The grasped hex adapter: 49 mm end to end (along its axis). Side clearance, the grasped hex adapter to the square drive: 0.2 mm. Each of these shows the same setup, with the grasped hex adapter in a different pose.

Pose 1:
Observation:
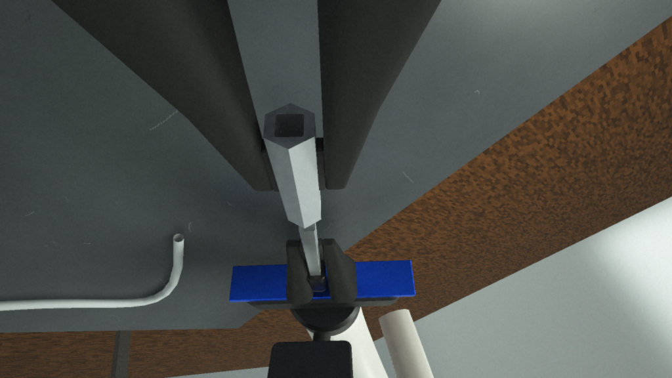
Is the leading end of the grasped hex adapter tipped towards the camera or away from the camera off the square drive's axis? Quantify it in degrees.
0°

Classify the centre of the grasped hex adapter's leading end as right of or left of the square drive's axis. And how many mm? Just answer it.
0.0 mm
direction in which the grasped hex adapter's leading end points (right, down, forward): [0.00, 0.46, 0.89]

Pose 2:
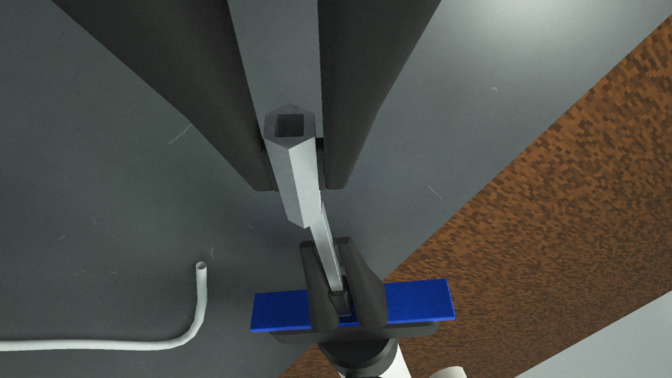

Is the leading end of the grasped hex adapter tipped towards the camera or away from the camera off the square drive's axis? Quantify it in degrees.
away, 12°

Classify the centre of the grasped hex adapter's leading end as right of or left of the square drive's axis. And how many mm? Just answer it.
left, 3.7 mm
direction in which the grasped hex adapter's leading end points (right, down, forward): [0.00, 0.46, 0.89]
